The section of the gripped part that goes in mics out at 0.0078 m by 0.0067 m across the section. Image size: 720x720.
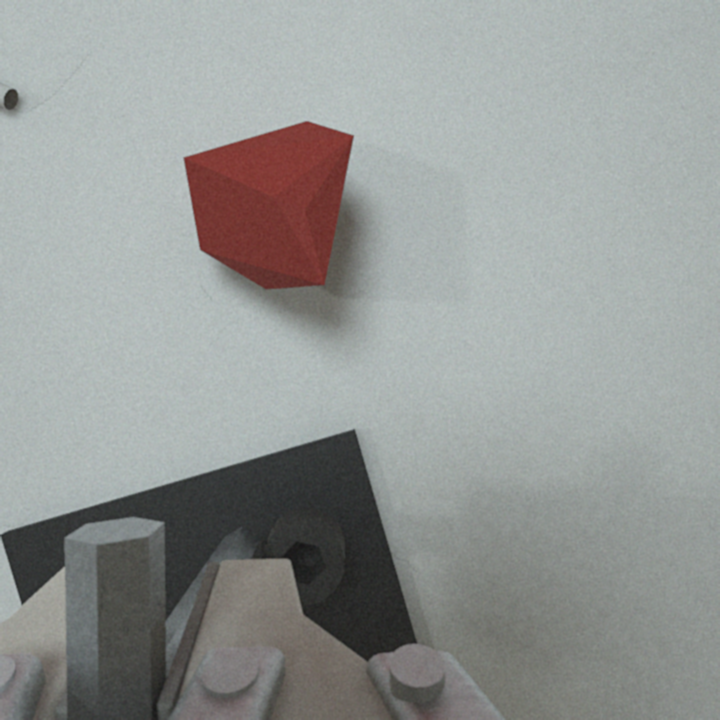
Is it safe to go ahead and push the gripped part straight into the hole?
No. Turn the gripped part 15 degrees counterclockwise, as seen from its back end. Move the gripped part 11.3 mm right. Then guide it straight in.
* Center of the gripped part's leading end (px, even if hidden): [243, 546]
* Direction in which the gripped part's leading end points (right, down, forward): [-0.02, 0.00, 1.00]
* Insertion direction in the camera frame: [-0.03, -0.02, 1.00]
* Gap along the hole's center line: 0.2 mm
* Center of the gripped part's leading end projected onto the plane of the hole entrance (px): [243, 546]
